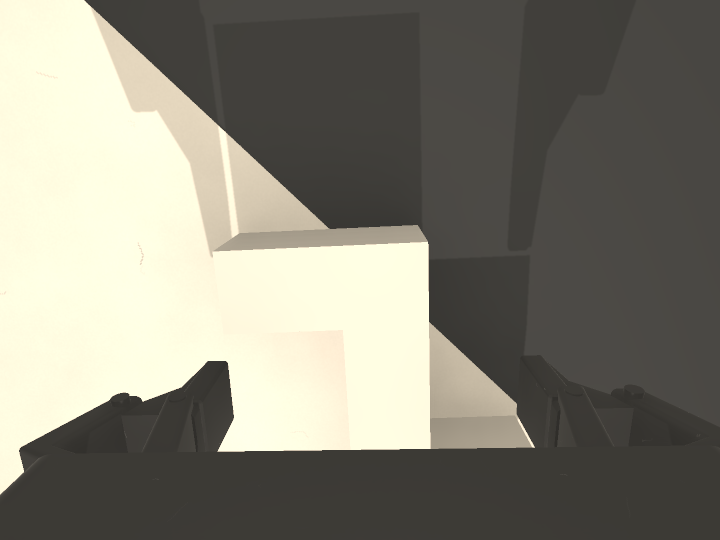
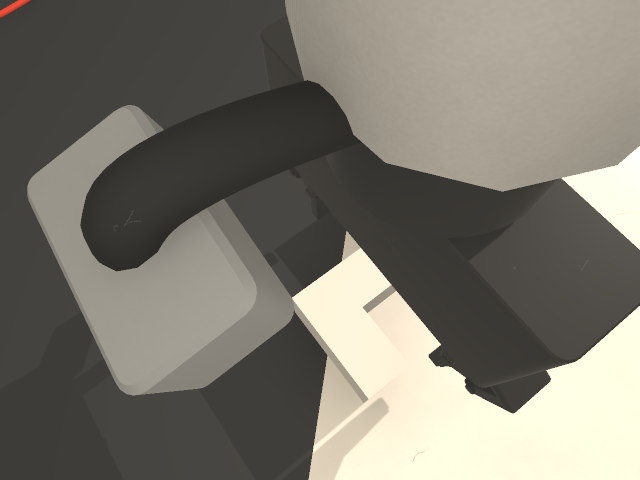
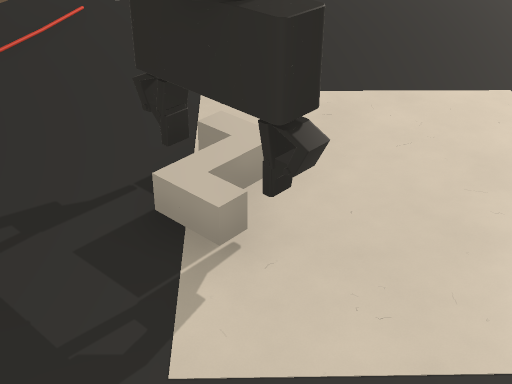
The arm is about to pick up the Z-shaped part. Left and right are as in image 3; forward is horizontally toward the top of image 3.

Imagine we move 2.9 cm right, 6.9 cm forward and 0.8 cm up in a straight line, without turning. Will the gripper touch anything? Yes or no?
Yes
